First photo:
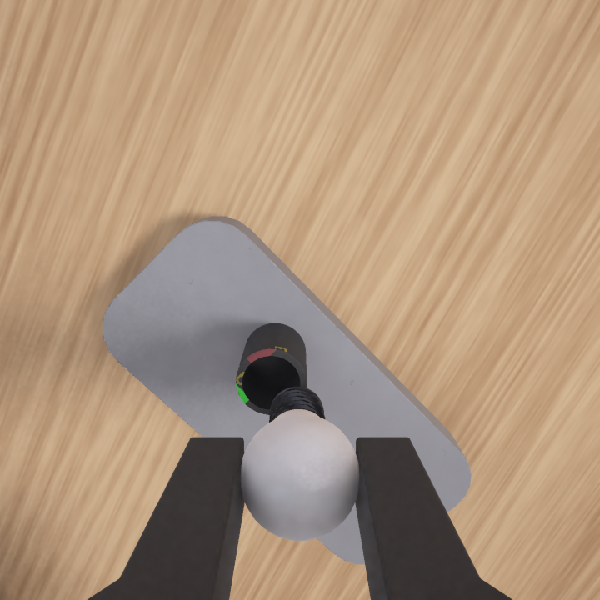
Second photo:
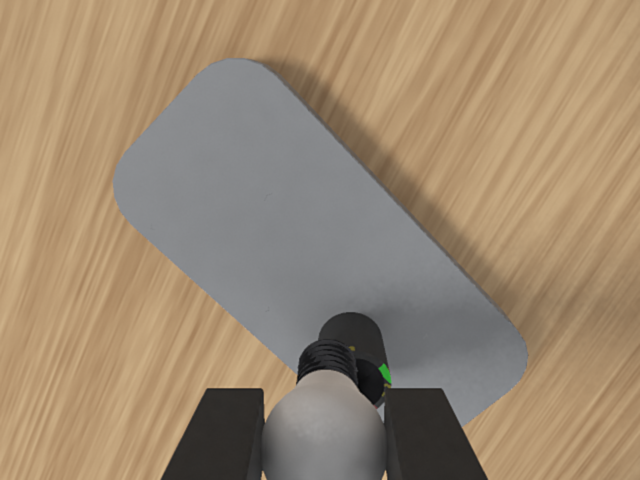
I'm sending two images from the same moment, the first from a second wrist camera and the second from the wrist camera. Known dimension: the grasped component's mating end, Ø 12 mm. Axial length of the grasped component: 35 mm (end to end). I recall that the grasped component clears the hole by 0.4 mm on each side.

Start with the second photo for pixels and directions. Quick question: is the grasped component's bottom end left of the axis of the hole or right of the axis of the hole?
left
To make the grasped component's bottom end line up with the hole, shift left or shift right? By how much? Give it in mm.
right, 5.2 mm
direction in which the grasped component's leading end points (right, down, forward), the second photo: [0.03, -0.32, 0.95]
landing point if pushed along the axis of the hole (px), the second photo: (327, 360)
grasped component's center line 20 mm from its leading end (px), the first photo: (299, 459)
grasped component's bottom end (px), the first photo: (296, 410)
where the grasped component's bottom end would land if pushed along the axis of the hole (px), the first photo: (296, 407)
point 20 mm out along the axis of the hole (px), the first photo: (265, 429)
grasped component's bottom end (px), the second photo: (327, 363)
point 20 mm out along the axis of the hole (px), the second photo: (360, 448)
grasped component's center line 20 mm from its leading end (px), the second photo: (325, 426)
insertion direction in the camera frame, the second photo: [0.00, -0.30, 0.95]
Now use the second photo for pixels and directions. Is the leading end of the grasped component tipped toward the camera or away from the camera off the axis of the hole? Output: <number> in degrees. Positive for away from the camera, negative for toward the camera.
-1
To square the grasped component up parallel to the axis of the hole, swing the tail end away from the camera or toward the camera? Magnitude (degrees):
toward, 1°
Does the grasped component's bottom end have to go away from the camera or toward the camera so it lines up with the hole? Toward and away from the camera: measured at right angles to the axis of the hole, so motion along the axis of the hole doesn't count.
away
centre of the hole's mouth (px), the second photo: (354, 385)
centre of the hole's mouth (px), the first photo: (271, 383)
